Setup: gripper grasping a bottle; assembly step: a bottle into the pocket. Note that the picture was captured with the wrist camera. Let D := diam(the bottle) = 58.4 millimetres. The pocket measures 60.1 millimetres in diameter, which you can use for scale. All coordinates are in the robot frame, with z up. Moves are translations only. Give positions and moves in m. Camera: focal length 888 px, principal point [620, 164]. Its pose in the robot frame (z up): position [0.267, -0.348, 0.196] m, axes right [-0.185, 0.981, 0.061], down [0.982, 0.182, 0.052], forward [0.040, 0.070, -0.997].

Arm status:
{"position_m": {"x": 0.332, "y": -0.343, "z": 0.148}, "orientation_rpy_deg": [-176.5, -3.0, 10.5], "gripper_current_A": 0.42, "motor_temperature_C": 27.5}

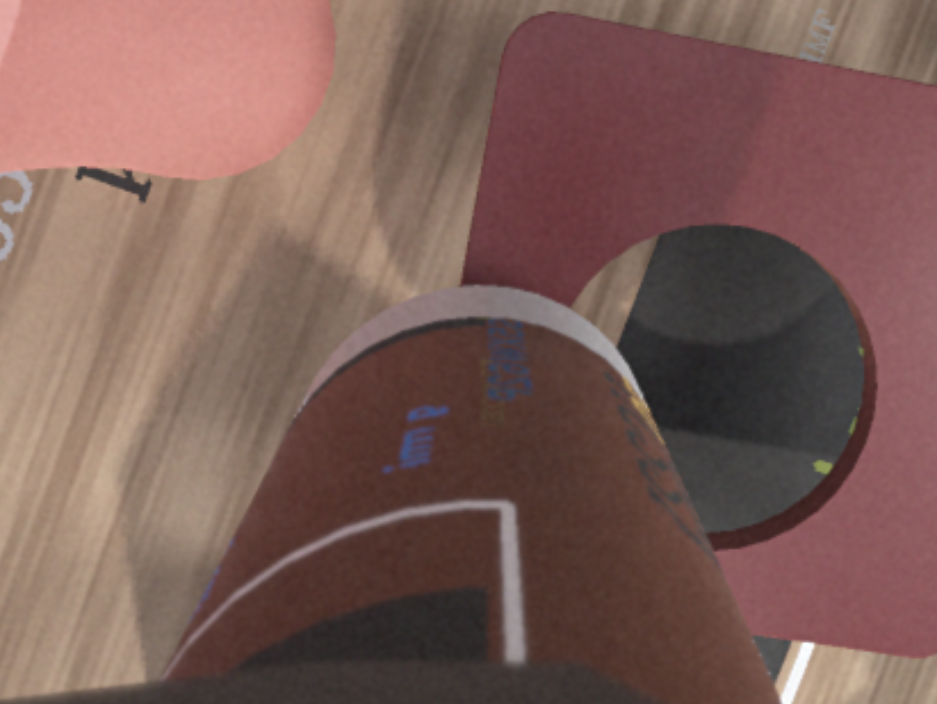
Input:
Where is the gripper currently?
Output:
{"x": 0.332, "y": -0.343, "z": 0.148}
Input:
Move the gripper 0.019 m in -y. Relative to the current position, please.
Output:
{"x": 0.000, "y": -0.019, "z": 0.000}
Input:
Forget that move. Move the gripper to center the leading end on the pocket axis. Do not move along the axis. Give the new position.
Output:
{"x": 0.317, "y": -0.303, "z": 0.148}
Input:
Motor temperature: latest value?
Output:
27.5 C
